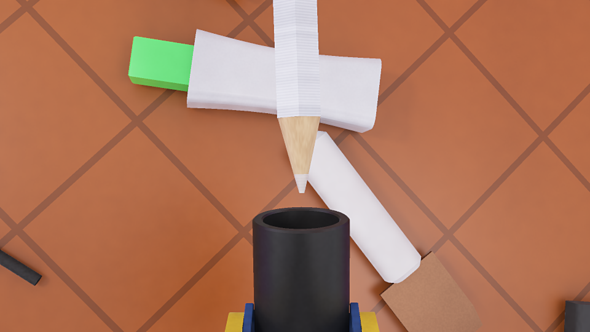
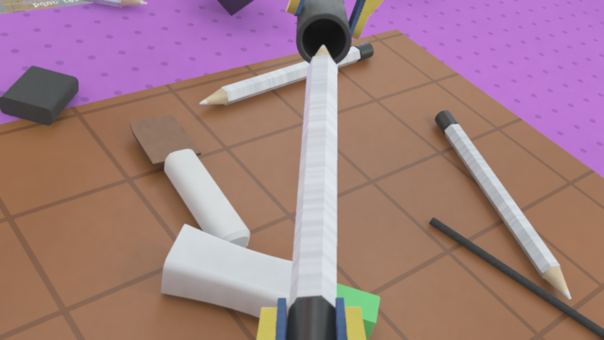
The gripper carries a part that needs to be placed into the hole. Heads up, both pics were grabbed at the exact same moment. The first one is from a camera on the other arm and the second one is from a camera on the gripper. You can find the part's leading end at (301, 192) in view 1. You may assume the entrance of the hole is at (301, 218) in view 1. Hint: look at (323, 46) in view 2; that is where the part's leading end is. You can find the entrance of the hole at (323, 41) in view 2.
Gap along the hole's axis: 5 mm

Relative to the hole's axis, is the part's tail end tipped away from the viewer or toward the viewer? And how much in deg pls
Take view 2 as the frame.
Away, 10.1°

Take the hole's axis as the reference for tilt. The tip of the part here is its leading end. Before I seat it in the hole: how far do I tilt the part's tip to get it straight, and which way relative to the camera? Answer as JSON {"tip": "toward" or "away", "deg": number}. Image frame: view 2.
{"tip": "away", "deg": 10.1}
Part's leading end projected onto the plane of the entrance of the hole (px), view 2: (322, 42)

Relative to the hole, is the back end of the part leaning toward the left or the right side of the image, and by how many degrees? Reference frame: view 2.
Toward the left side, 3.2 degrees

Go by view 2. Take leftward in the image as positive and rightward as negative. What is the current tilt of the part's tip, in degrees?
-3.2°
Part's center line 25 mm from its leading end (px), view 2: (321, 81)
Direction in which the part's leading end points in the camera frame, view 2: [0.04, -0.61, 0.79]
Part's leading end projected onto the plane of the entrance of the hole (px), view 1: (302, 217)
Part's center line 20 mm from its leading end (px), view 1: (298, 96)
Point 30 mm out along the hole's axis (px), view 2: (326, 67)
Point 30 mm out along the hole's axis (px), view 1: (300, 71)
